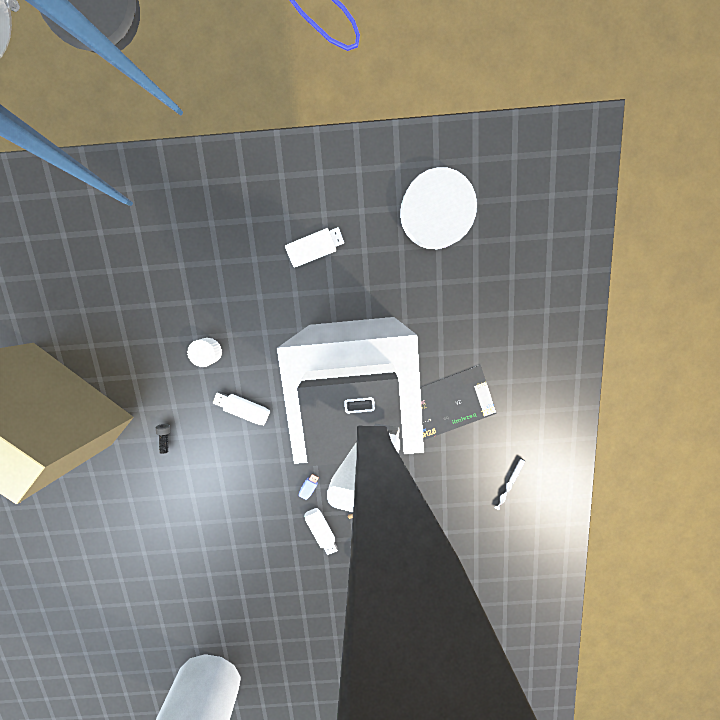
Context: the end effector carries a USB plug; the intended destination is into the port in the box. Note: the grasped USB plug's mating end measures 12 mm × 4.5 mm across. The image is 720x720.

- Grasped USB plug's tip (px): (387, 429)
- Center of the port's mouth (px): (359, 405)
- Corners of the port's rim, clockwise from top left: (346, 401), (371, 399), (372, 409), (347, 411)
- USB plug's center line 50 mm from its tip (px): (352, 494)
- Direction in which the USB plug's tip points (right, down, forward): [0.31, -0.25, 0.92]
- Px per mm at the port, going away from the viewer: 1.9
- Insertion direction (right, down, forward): [0.00, -0.21, 0.98]
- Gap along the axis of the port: 5.1 mm
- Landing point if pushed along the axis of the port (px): (386, 425)
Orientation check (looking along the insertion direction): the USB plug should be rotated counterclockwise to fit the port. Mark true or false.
True
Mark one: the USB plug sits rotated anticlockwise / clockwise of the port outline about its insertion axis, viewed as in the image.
clockwise
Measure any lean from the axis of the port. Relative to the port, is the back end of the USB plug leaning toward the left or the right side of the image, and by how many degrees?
Toward the left side, 19 degrees
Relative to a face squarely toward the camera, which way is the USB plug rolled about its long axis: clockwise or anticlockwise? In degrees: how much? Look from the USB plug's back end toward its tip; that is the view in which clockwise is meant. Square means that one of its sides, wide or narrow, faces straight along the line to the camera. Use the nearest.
Anticlockwise, 23 degrees
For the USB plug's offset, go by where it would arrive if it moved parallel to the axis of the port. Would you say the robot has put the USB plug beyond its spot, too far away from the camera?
Yes
